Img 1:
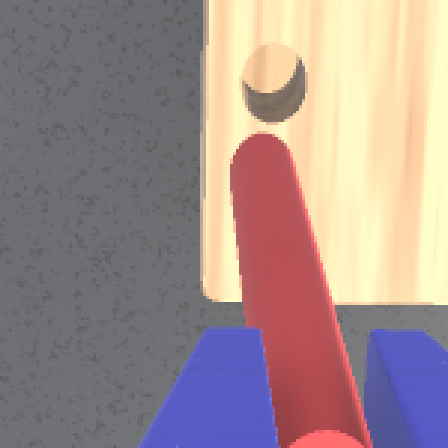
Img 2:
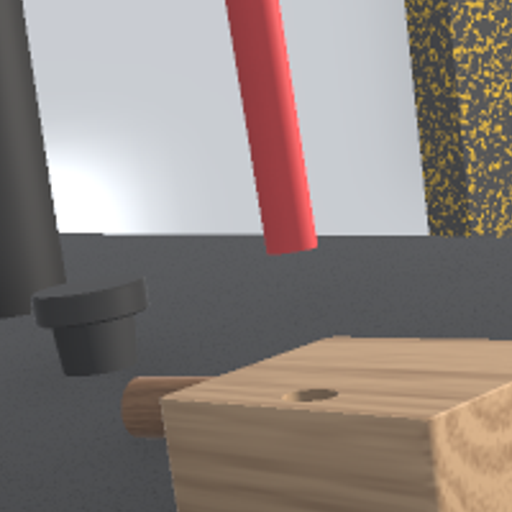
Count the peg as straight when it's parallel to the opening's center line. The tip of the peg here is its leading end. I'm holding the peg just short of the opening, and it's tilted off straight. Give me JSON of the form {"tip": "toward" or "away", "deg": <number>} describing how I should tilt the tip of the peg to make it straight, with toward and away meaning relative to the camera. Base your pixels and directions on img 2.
{"tip": "away", "deg": 2}
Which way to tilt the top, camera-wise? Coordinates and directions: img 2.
Toward the camera.
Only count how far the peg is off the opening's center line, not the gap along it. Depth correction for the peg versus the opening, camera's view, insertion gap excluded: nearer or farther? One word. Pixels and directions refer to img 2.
farther
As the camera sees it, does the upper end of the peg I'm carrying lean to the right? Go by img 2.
No
